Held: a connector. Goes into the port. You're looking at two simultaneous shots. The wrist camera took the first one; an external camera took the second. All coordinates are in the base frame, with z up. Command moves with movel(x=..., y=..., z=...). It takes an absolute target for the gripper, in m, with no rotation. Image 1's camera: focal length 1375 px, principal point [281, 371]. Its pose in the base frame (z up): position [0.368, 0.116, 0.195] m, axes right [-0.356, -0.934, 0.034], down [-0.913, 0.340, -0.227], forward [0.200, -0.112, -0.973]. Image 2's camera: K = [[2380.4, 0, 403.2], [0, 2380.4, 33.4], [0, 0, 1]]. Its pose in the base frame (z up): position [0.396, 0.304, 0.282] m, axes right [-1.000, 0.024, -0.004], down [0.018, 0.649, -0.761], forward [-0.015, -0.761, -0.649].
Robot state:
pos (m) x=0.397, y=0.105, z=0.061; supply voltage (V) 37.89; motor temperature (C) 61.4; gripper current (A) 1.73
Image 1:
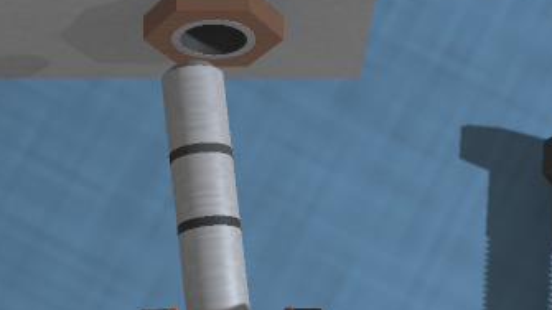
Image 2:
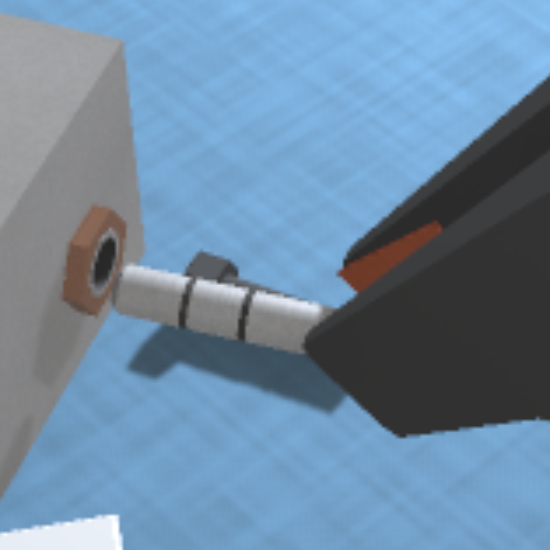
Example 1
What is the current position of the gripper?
x=0.397, y=0.105, z=0.061
